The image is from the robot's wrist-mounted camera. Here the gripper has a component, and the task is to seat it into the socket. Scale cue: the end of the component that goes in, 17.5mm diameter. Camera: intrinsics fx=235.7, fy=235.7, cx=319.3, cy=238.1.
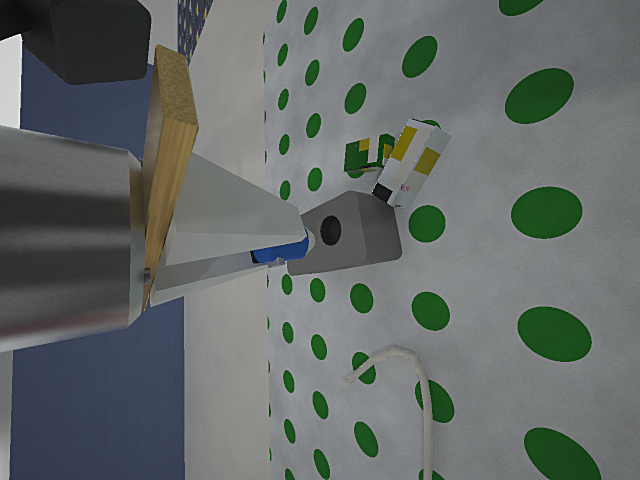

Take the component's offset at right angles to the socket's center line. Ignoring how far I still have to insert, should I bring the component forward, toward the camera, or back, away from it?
I should bring it back.

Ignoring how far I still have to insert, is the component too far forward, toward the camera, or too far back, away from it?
It's too far forward.

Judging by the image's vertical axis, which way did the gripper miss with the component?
Down
